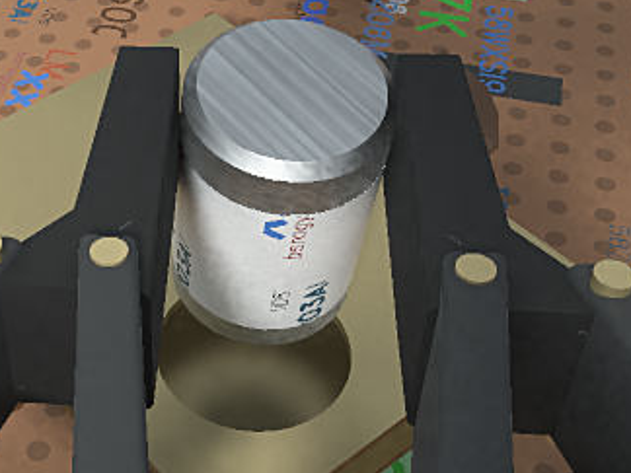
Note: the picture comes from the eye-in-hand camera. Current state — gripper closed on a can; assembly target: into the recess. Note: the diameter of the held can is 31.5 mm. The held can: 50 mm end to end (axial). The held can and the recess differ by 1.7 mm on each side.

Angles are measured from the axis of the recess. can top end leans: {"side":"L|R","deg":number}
{"side":"R","deg":3}
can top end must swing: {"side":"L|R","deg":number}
{"side":"L","deg":3}
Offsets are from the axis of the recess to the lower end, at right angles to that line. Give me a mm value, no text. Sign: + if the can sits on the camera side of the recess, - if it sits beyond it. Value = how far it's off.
-9.1
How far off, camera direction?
9.1 mm too far from the camera.
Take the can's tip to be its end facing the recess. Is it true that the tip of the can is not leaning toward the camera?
Yes
